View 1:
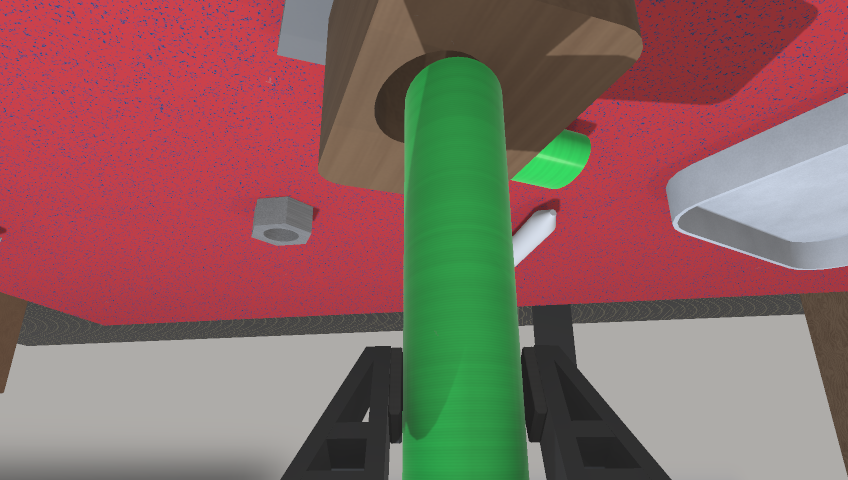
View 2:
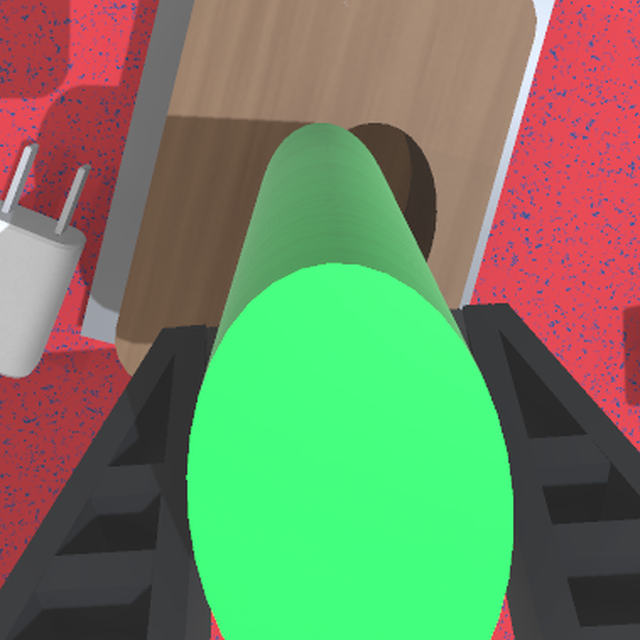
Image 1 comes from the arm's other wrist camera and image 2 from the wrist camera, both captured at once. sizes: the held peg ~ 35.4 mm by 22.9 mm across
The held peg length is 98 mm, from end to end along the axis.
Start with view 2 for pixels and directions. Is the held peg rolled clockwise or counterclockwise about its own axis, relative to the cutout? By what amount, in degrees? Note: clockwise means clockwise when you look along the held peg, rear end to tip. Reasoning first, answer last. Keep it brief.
Across its tip, its midline runs from (259, 231) to (393, 221)
Matched to the cutout, that would run from (260, 209) to (391, 242)
So it's rolled about 19° counterclockwise
=> 19° counterclockwise
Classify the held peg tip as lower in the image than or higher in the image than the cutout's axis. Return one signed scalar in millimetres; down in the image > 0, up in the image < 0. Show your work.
Tip at (325, 226), cutout at (359, 230)
Gap along the axis ≈ 0.1 mm
Pushed straight in, it lands at (325, 226)
Its miss has a component of 4.5 px up in the image
Scale that way ≈ 5.82 px/mm
Offset = 4.5 / 5.82 = 0.8 mm
=> -0.8
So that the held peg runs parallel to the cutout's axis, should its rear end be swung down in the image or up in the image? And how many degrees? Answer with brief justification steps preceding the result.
Tip at (325, 226)
50 mm back along its center line: (333, 311)
If it were straight, that would be at (333, 311)
The difference has a component of 0.0 px up in the image
At about 8.2 px/mm, that's 0.0 / 8.2 = 0.0 mm
Its rear end leans asin(0.0 / 50) = 0° that way
=> 0°
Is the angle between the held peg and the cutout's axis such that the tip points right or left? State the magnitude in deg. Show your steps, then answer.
Tip at (325, 226)
50 mm back along its center line: (333, 311)
If it were straight, that would be at (333, 311)
The difference has a component of 0.0 px right
At about 8.44 px/mm, that's 0.0 / 8.44 = 0.0 mm
Its rear end leans asin(0.0 / 50) = 0° that way
=> 0°
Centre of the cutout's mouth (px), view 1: (429, 103)
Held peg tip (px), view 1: (453, 107)
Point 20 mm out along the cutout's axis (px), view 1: (430, 179)
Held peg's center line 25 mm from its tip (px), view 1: (456, 202)
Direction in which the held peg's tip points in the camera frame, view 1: [-0.01, -0.93, 0.37]
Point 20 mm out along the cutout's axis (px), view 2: (366, 258)
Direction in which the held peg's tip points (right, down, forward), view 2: [0.04, -0.10, 0.99]
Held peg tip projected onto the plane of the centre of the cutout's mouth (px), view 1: (453, 106)
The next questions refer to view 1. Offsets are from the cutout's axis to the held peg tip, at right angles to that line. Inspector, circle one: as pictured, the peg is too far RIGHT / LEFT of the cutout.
Right
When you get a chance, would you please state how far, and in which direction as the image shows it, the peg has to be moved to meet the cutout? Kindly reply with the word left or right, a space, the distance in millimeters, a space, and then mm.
left 5.5 mm
